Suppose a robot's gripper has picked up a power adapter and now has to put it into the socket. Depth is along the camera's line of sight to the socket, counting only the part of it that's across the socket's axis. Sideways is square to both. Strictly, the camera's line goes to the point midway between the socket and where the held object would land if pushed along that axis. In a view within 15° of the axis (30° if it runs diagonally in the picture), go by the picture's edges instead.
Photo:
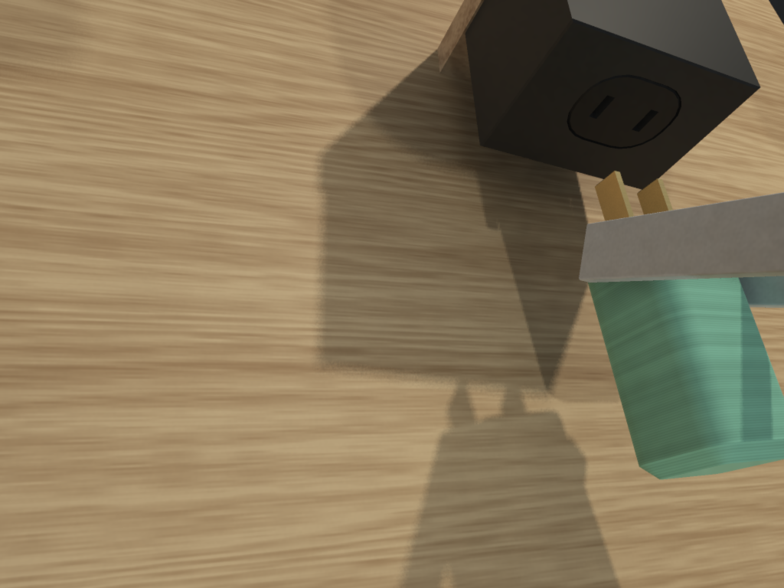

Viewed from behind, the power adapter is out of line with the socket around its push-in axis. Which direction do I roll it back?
Counterclockwise
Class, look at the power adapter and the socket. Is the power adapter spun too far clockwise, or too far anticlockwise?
clockwise
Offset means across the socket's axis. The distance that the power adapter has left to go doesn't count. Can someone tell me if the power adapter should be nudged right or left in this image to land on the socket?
It should be nudged right.
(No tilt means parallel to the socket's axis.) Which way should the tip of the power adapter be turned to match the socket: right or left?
Right
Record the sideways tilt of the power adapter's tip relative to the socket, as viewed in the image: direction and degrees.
Left, 2.1°
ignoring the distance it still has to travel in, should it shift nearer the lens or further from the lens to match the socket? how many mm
further from the lens, 1.6 mm
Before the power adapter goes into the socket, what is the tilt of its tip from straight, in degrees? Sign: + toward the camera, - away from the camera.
+9.4°
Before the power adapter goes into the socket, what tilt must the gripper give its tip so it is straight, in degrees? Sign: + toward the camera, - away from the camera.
-9.4°
